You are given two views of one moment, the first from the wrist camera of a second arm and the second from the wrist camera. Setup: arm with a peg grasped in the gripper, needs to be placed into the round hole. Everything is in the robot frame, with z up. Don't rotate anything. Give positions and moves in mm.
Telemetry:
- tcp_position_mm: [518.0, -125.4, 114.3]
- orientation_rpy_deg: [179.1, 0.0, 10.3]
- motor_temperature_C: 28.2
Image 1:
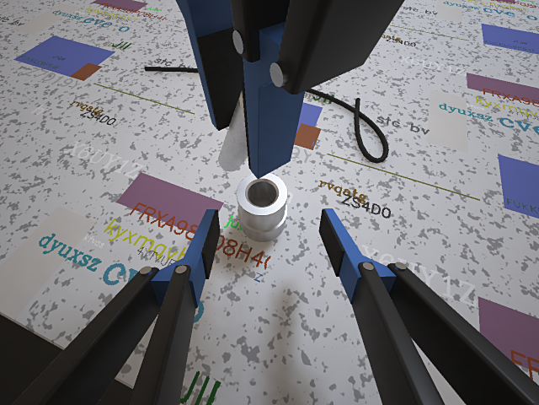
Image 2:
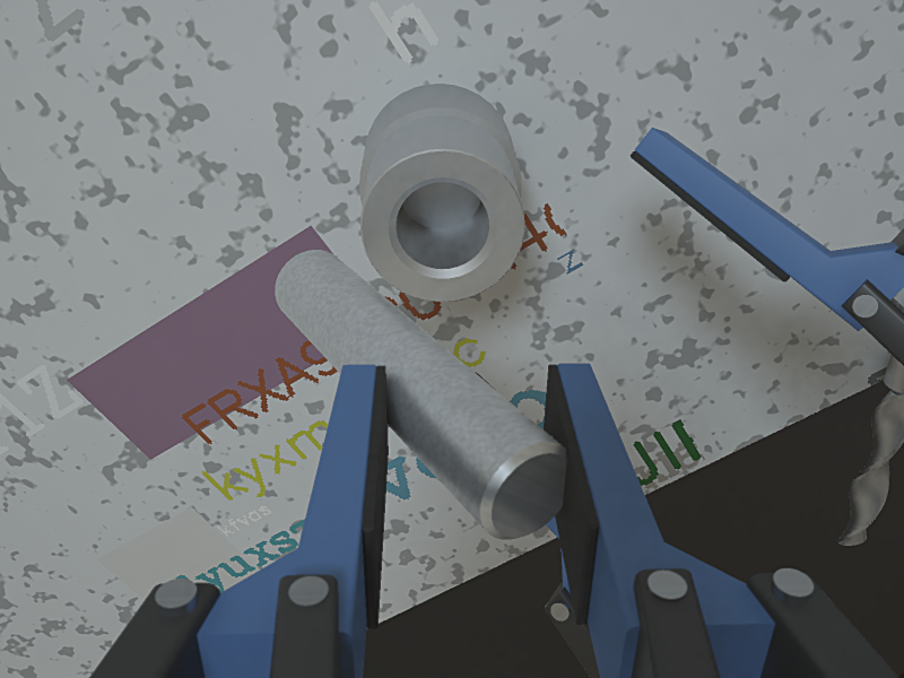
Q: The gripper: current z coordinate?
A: 114.3 mm
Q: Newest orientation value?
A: [179.1, 0.0, 10.3]
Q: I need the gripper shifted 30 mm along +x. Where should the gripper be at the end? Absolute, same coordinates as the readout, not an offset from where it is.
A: [548.0, -125.4, 114.3]
